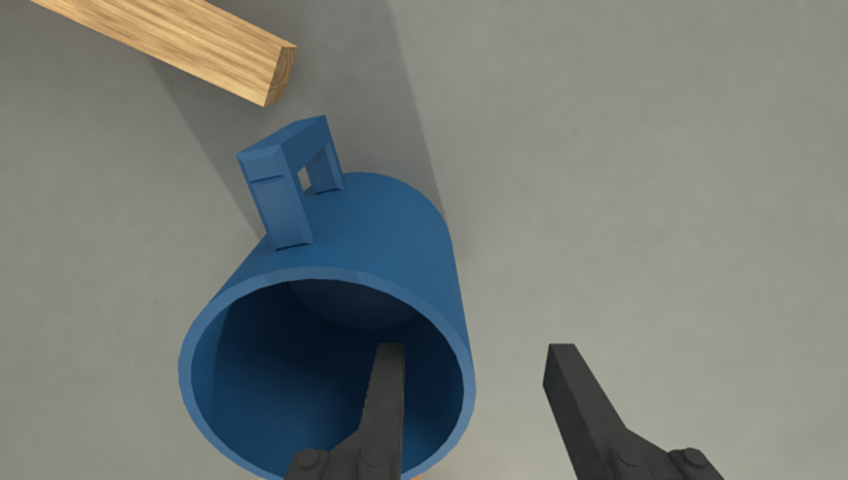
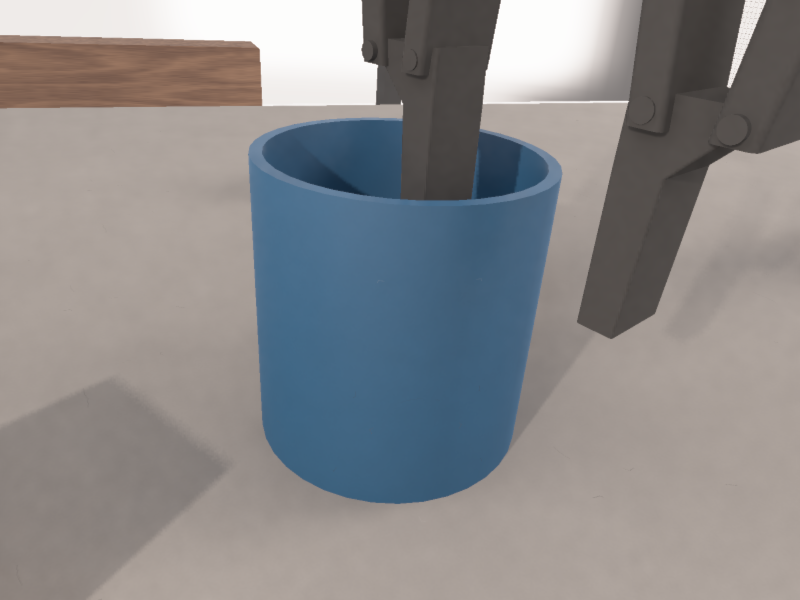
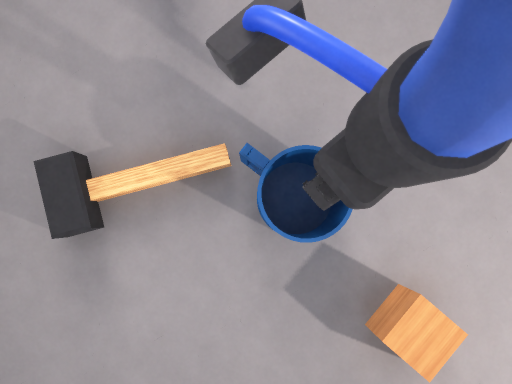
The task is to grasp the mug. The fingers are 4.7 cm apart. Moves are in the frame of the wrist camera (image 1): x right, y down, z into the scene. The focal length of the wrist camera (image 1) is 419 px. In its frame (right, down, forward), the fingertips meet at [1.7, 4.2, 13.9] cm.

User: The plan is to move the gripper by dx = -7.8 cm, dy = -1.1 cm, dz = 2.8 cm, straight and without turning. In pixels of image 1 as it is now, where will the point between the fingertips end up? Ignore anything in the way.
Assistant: [270, 316]

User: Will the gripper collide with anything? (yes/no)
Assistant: yes

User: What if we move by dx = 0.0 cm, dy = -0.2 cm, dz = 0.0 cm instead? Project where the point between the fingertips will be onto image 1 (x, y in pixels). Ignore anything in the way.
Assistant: [475, 359]

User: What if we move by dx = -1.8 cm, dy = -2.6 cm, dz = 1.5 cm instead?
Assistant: [421, 281]

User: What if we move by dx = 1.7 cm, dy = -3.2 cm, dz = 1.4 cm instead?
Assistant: [517, 265]
